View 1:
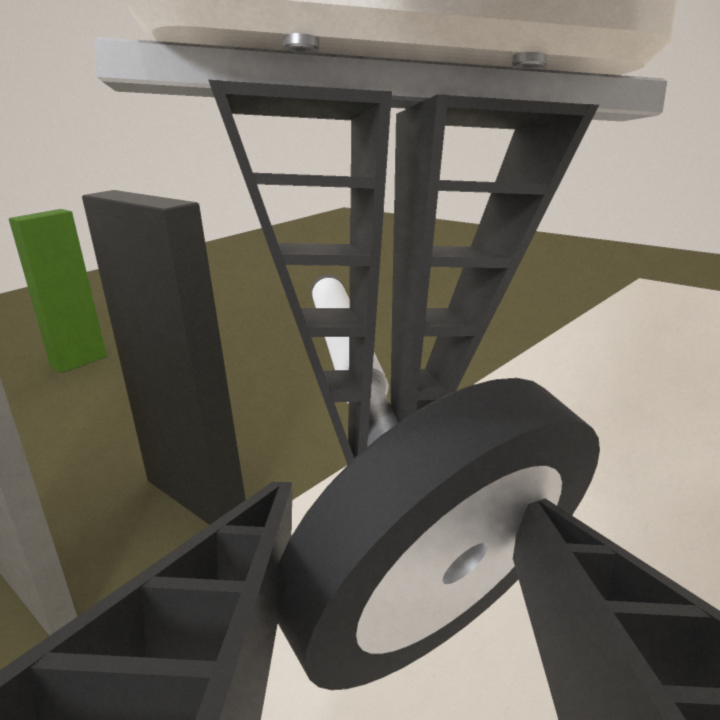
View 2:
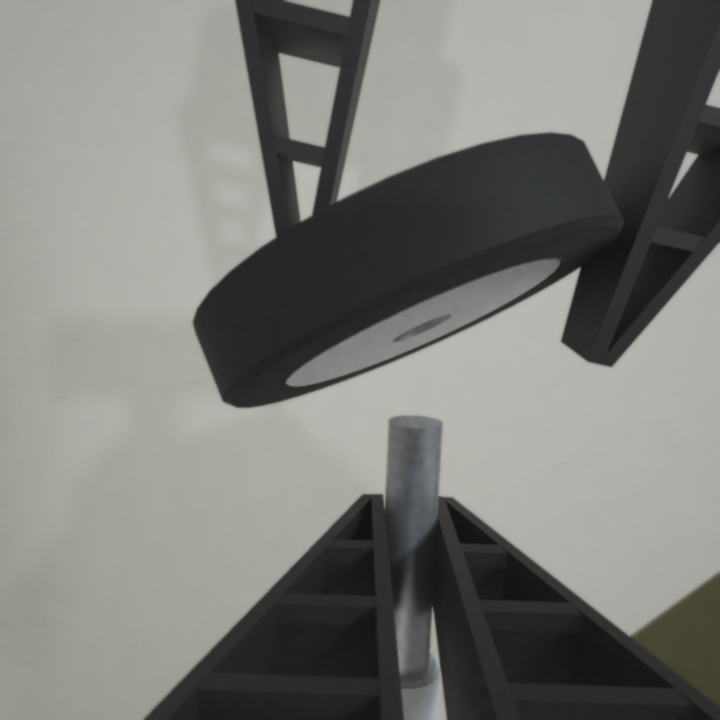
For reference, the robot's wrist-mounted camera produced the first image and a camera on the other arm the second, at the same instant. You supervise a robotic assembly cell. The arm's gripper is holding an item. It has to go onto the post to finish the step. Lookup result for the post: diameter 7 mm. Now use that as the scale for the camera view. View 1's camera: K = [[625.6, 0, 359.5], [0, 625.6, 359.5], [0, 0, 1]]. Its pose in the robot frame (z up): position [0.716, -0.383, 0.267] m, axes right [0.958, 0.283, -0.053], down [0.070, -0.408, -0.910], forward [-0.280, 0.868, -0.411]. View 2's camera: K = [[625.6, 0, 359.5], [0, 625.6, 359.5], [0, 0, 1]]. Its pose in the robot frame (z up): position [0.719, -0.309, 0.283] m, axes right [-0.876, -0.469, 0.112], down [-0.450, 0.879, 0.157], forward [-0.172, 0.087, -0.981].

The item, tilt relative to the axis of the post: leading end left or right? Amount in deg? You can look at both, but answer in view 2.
Right, 27°
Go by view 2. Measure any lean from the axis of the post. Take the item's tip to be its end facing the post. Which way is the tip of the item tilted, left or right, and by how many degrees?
Right, 27 degrees
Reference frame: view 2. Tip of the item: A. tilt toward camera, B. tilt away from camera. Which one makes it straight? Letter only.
B
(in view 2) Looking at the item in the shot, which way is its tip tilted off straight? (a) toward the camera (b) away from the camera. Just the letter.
a
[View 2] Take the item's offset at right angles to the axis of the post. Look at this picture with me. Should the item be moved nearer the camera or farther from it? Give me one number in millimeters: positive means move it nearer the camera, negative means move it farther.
-3 mm
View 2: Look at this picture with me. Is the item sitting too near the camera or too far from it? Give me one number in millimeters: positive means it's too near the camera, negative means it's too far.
+3 mm
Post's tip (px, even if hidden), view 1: (401, 481)
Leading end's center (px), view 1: (422, 512)
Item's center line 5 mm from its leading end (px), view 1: (444, 538)
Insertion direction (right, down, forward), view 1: [-0.17, -0.41, 0.90]
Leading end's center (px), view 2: (422, 328)
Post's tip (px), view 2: (415, 421)
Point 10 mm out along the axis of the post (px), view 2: (419, 345)
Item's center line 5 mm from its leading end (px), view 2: (405, 291)
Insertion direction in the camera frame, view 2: [-0.04, 0.99, 0.14]
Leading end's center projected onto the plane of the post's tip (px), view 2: (417, 427)
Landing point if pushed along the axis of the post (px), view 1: (403, 465)
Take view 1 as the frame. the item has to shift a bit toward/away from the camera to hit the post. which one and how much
away, 3 mm
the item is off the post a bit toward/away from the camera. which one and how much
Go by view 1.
toward, 3 mm
